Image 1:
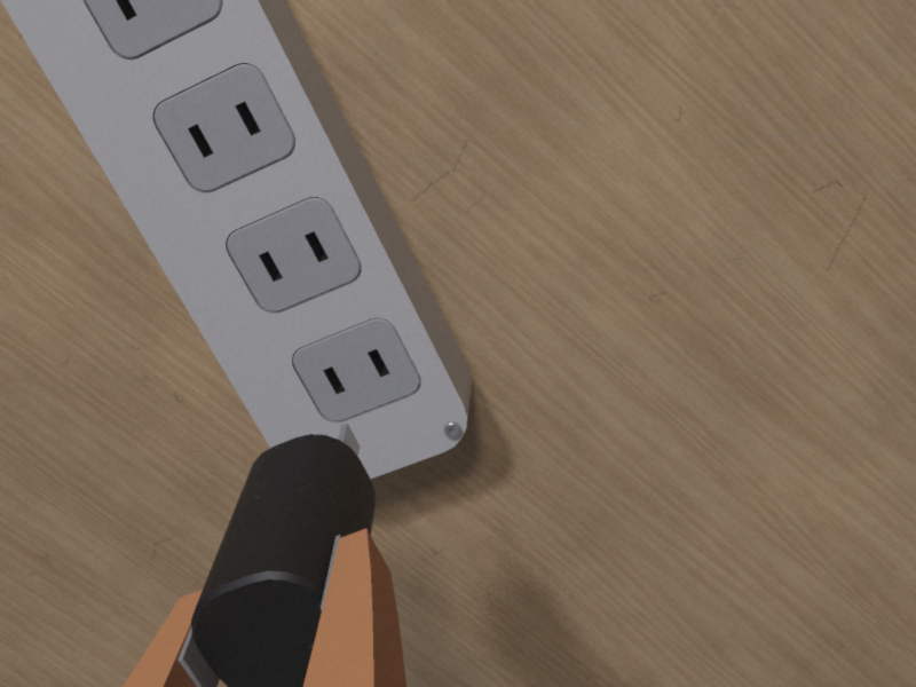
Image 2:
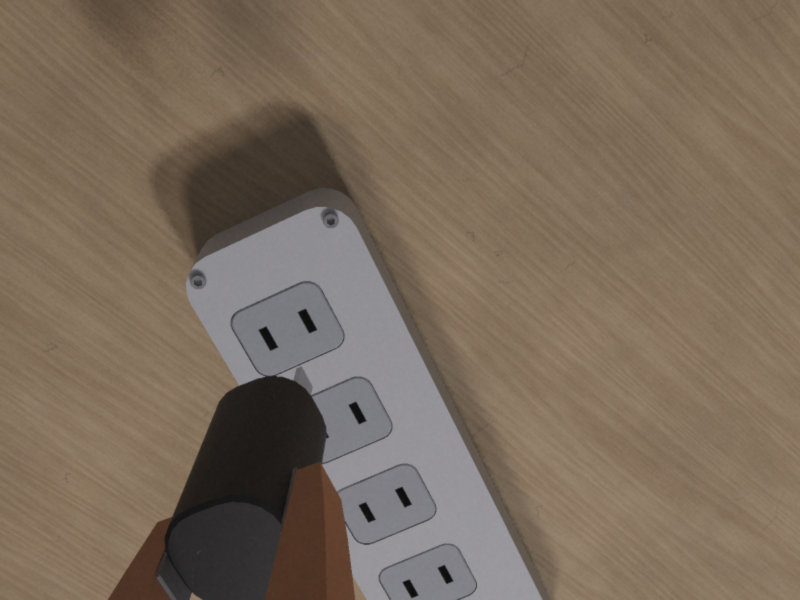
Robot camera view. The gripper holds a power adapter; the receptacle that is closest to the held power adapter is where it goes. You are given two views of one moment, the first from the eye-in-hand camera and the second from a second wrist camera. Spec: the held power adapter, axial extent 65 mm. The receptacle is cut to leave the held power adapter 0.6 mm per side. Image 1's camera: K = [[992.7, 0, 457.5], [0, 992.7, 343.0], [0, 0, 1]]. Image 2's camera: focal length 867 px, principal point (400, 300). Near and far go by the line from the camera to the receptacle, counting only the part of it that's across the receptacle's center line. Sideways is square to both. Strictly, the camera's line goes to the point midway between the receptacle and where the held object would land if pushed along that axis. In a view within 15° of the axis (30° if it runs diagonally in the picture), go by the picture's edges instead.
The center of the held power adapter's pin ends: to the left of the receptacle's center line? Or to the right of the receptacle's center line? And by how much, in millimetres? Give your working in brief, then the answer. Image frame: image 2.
Tip at (282, 385), receptacle at (287, 329)
Gap along the axis ≈ 36.3 mm
Pushed straight in, it lands at (291, 329)
Its miss has a component of 3.5 px to the right
Scale that way ≈ 3.47 px/mm
Offset = 3.5 / 3.47 = 1.0 mm
Answer: 1.0 mm right
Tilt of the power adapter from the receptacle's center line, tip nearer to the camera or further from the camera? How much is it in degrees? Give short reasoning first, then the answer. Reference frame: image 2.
If it were straight, the power adapter would be seen about 27° from end-on
It's seen about 30° from end-on
Its tail end leans 30 - 27 = 3° further from the camera, so its tip points nearer to the camera
Answer: 3 degrees nearer
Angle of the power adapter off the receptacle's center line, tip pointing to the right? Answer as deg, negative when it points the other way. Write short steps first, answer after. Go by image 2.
Tip at (282, 385)
50 mm back along its center line: (248, 506)
If it were straight, that would be at (263, 499)
The difference has a component of 13.5 px to the left
At about 5.1 px/mm, that's 13.5 / 5.1 = 2.6 mm
Its tail end leans asin(2.6 / 50) = 3° that way, so its tip points to the right
Answer: 3
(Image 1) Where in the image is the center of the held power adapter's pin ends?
(324, 445)
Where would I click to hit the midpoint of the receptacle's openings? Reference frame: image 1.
(356, 371)
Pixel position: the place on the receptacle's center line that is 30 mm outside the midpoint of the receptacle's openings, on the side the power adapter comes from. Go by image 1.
(334, 430)
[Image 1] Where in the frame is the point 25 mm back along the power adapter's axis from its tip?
(308, 506)
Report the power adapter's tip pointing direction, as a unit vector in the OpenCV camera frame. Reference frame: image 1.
[0.01, -0.39, 0.92]
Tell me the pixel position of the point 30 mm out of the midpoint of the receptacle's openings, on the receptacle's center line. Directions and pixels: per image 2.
(279, 375)
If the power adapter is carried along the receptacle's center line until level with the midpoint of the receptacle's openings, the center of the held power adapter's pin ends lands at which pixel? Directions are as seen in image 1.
(352, 372)
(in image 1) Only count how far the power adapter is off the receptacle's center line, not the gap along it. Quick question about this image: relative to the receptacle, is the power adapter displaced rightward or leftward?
It's displaced leftward.
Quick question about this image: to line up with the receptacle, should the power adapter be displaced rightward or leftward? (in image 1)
It should be displaced rightward.
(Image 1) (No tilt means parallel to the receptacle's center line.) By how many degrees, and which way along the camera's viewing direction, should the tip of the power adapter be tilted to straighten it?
3° toward the camera
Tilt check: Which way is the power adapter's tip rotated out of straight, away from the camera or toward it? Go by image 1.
The tip is rotated 3° away from the camera.
